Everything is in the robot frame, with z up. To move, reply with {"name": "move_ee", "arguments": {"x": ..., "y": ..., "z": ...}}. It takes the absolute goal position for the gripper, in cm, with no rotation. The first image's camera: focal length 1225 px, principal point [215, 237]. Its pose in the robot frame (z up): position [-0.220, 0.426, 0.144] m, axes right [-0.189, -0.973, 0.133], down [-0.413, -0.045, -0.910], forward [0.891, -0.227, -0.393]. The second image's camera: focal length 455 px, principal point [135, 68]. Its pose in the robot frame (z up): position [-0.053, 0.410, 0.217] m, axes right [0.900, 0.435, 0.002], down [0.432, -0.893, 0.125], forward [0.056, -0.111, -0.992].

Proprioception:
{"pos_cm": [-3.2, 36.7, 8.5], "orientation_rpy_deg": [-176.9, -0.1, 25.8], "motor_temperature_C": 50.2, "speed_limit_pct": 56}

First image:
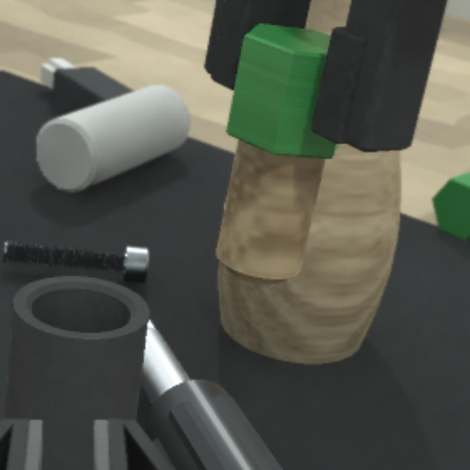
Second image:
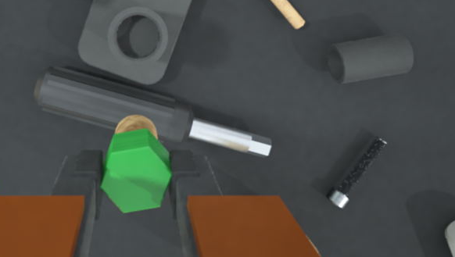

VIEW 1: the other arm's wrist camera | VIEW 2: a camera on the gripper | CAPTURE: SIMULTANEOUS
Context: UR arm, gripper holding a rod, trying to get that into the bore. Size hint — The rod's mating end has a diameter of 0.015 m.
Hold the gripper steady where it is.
{"name": "move_ee", "arguments": {"x": -3.2, "y": 36.7, "z": 8.5}}

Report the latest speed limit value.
56%
